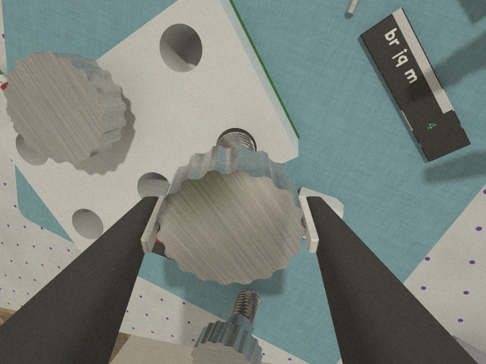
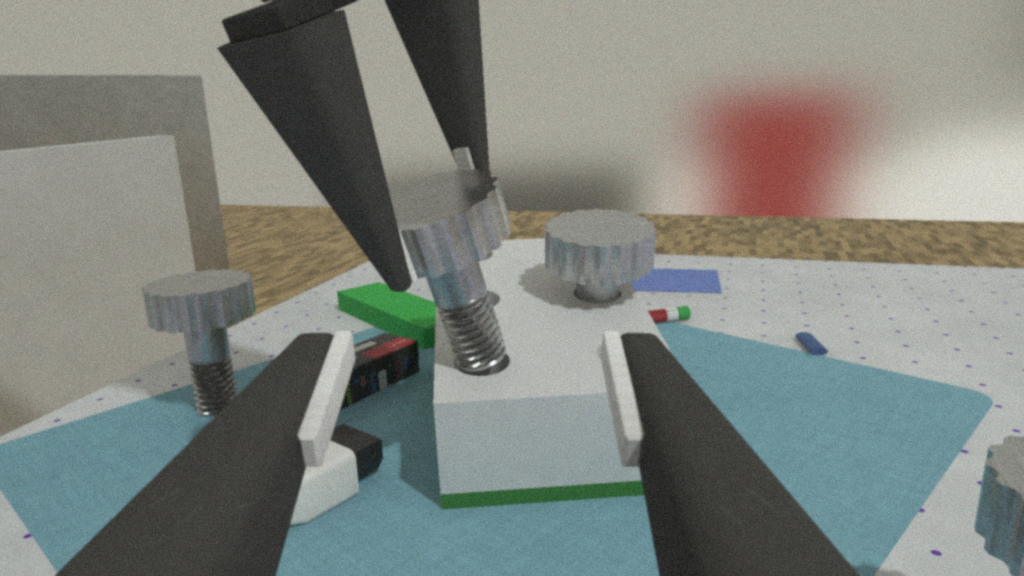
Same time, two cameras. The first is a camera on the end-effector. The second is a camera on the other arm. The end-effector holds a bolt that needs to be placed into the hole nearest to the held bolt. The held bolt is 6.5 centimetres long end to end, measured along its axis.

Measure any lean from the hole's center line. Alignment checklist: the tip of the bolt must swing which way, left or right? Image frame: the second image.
left
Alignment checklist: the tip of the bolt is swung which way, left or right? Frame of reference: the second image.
right
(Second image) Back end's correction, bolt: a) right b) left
a
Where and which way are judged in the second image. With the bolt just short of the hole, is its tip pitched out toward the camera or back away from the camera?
Back away from the camera
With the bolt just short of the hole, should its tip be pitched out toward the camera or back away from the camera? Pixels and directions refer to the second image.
Out toward the camera
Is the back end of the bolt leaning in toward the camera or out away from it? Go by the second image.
toward
